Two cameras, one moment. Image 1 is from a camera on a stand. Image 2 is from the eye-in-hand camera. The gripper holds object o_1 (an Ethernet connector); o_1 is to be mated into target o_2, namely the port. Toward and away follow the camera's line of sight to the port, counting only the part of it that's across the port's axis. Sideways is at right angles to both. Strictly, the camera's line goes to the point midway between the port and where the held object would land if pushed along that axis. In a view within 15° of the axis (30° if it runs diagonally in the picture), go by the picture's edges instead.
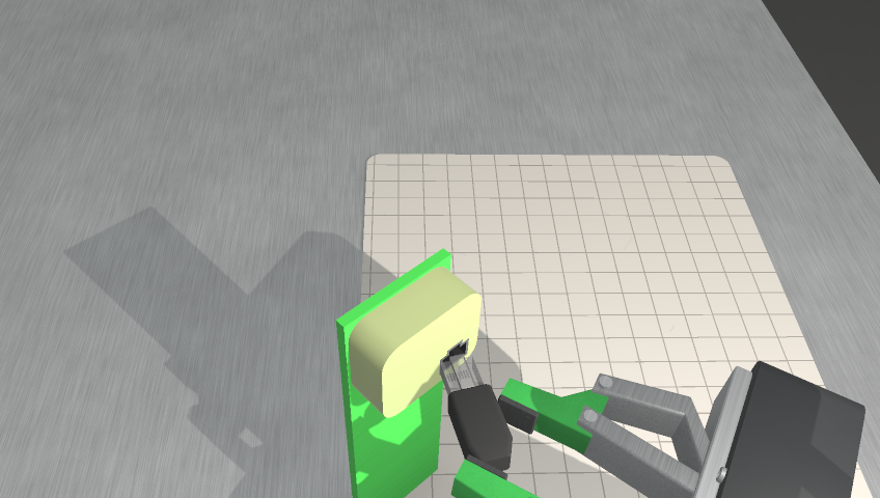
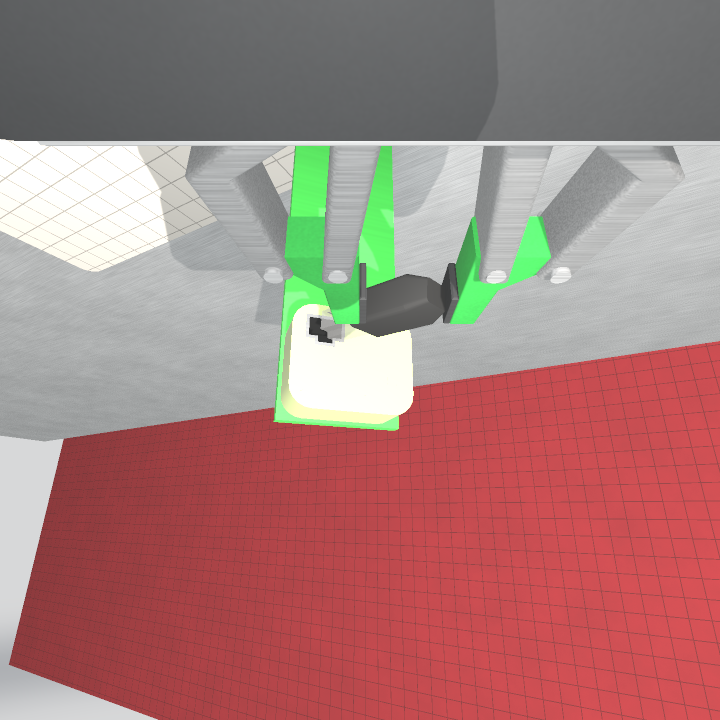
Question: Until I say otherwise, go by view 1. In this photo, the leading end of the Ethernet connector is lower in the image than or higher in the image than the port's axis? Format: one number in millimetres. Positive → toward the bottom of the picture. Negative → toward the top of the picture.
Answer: 1.7

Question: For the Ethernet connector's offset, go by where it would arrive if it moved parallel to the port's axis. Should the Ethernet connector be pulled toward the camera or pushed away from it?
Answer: pushed

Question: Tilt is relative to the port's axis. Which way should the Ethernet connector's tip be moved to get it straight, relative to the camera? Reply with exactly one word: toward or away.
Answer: toward

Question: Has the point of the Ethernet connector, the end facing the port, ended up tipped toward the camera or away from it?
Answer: Away from it

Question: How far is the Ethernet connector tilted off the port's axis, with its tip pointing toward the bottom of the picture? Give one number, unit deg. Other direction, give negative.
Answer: -22
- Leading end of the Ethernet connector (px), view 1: (456, 365)
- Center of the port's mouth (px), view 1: (454, 356)
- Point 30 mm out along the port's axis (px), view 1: (516, 410)
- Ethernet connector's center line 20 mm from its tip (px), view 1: (473, 409)
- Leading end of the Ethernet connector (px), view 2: (333, 325)
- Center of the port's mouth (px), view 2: (325, 327)
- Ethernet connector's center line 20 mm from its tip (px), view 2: (376, 312)
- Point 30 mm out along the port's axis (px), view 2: (351, 288)
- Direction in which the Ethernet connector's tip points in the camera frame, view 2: [-0.73, 0.15, 0.67]
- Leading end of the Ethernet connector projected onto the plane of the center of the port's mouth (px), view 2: (330, 328)
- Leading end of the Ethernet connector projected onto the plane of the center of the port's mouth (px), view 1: (450, 359)

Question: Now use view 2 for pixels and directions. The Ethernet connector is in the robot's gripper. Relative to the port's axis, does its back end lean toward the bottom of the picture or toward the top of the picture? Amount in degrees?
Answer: 5° down

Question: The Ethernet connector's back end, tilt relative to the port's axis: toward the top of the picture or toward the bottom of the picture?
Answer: Down
